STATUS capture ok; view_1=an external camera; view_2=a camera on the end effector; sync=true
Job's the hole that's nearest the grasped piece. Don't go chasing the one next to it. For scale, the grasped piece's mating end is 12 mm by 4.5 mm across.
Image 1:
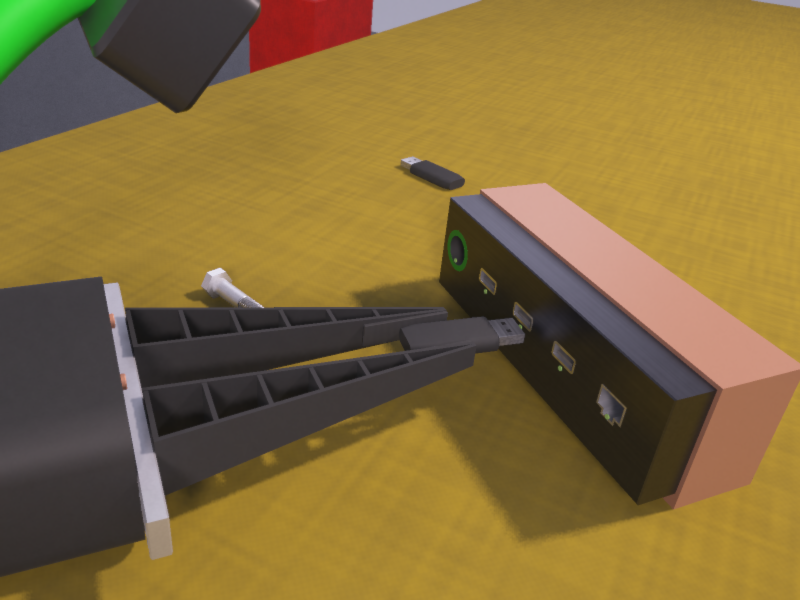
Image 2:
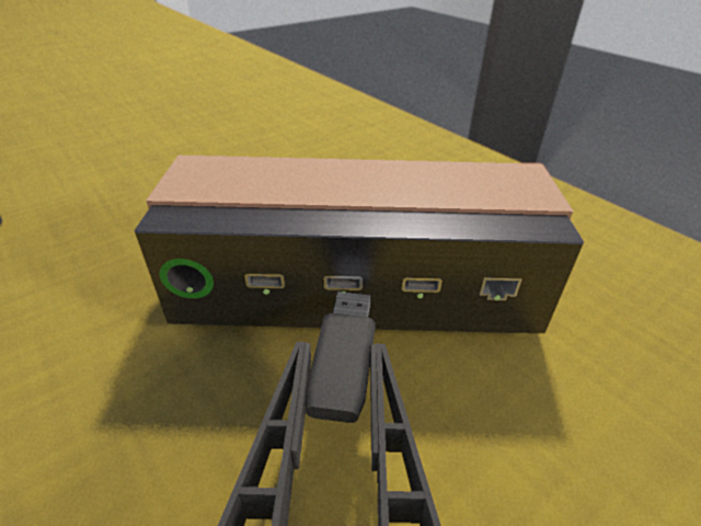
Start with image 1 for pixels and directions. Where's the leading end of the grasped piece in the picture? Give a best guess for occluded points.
[518, 330]

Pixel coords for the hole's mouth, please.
[522, 316]

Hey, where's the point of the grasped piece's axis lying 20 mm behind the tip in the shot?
[472, 335]

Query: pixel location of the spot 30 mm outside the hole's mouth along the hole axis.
[458, 328]

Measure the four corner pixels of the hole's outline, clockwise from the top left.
[515, 303], [531, 319], [529, 329], [513, 313]

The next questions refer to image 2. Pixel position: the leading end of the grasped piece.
[354, 297]

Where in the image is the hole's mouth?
[343, 283]

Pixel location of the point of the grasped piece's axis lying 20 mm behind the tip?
[346, 339]

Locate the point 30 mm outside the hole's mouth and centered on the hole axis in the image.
[339, 346]

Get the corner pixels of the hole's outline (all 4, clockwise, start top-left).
[326, 277], [360, 278], [359, 288], [326, 287]

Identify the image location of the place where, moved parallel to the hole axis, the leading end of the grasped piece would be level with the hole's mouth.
[354, 289]

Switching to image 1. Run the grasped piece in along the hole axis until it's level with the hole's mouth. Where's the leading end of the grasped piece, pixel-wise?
[526, 328]

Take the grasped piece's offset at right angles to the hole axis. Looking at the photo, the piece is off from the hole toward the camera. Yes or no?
Yes

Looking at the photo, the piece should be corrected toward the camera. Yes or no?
No

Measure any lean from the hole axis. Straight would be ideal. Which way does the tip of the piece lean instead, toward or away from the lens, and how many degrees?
Toward the lens, 5.6°

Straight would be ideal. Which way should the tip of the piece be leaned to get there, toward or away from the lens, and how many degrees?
Away from the lens, 5.6°
